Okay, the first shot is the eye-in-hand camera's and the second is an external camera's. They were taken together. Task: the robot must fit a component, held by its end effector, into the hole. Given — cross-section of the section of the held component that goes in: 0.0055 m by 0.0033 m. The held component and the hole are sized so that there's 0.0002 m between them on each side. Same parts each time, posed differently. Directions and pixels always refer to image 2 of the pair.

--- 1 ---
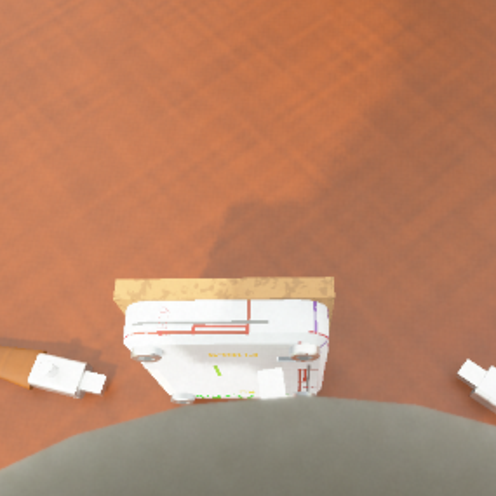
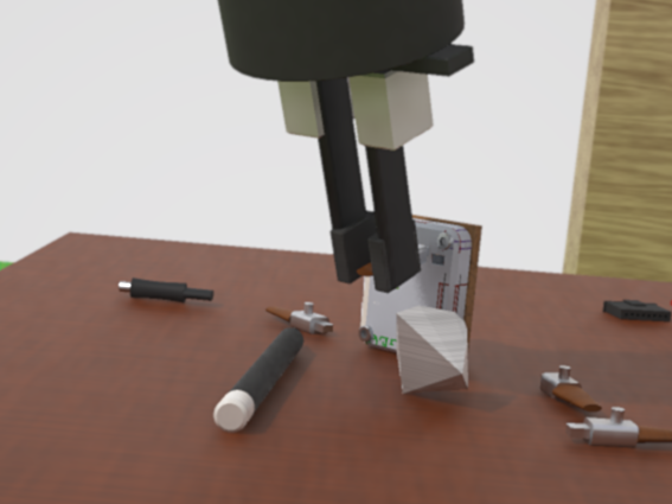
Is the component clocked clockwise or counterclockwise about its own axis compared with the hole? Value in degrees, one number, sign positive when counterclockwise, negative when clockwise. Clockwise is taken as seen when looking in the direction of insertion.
-1

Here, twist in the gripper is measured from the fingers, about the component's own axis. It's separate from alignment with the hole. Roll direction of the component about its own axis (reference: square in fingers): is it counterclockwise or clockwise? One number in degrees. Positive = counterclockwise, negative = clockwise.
-1

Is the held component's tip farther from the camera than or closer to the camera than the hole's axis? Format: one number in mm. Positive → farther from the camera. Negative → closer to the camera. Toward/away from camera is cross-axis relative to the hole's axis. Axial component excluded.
4.0

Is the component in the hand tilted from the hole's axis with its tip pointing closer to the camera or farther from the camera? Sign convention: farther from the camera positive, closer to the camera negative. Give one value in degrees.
7

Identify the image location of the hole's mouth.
[437, 259]

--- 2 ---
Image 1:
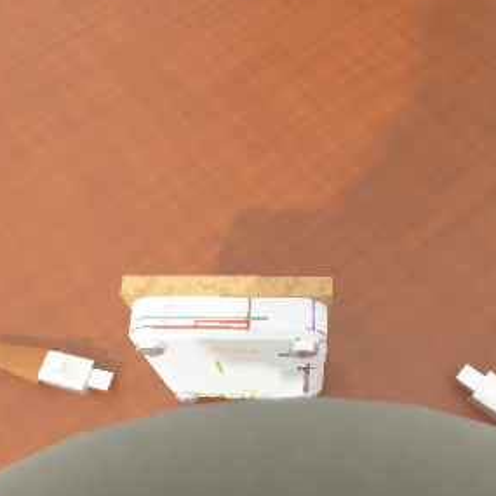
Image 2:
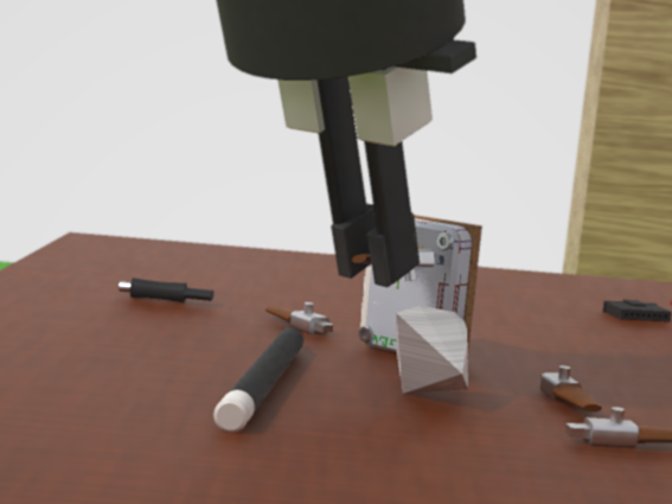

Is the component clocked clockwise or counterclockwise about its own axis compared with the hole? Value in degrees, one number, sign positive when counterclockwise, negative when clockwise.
16

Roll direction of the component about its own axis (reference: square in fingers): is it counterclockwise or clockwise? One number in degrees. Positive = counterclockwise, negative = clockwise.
18

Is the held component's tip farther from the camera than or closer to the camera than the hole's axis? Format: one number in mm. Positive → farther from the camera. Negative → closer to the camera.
-1.2

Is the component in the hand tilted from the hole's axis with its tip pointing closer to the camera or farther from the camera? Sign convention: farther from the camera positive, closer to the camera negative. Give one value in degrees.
-2

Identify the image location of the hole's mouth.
[437, 259]

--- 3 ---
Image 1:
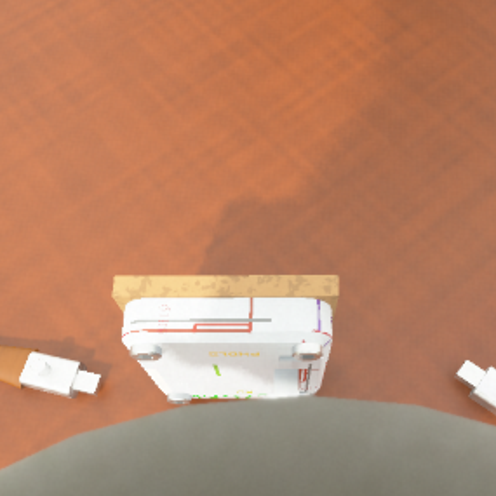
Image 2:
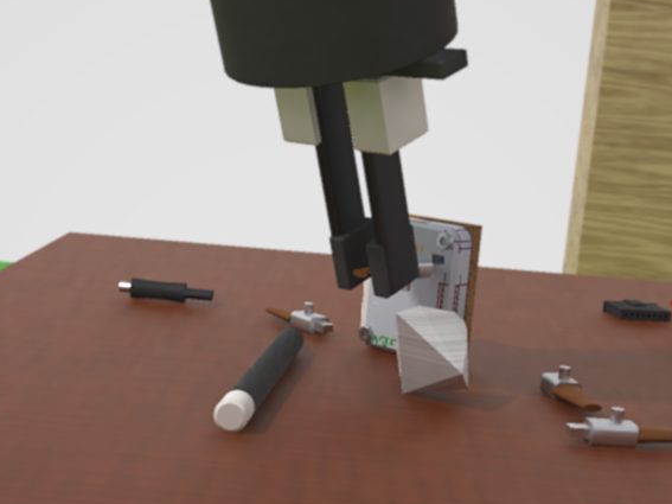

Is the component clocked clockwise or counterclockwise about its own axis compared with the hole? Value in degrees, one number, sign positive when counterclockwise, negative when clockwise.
-1

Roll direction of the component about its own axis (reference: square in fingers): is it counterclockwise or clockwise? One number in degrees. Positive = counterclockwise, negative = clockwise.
-1

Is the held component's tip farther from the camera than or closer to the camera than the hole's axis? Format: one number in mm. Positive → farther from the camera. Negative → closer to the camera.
2.1

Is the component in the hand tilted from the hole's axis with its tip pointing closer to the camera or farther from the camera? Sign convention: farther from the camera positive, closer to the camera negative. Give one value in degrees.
0

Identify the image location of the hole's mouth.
[437, 259]
